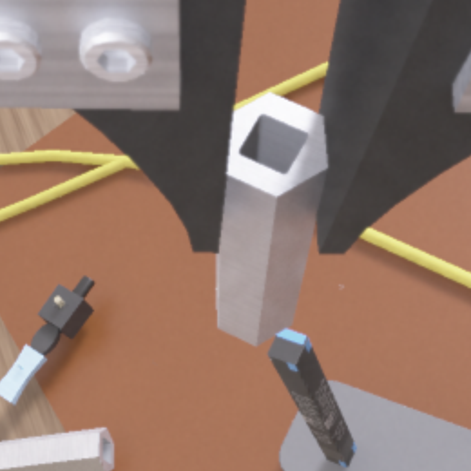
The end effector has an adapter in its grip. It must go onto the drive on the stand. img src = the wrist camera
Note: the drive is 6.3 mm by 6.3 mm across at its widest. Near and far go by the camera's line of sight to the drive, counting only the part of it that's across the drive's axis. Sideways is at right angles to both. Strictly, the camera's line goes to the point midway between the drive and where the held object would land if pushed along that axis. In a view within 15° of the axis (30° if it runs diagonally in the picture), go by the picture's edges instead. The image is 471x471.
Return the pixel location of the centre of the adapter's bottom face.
(253, 307)

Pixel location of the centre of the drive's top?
(287, 345)

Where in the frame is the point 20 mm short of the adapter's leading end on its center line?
(260, 252)

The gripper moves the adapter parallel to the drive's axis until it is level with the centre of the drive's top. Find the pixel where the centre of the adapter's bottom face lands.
(281, 358)

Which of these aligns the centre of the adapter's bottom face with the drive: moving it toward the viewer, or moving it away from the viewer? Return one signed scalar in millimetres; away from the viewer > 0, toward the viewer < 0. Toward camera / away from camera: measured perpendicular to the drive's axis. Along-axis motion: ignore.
1.8

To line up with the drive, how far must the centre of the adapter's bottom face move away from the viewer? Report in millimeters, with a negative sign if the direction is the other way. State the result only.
1.8

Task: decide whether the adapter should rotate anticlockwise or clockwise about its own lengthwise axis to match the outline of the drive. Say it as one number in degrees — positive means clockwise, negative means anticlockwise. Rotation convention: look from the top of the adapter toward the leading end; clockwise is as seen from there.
-1

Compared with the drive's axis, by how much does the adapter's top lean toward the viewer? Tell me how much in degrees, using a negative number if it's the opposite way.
8

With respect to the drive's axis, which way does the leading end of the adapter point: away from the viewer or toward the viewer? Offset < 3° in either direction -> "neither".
away

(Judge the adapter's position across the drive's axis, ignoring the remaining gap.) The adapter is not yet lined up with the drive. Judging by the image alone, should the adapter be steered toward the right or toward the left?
Toward the right

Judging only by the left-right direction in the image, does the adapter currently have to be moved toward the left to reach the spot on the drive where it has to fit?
No

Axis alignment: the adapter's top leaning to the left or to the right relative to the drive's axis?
right

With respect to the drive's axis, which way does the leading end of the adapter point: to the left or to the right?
left
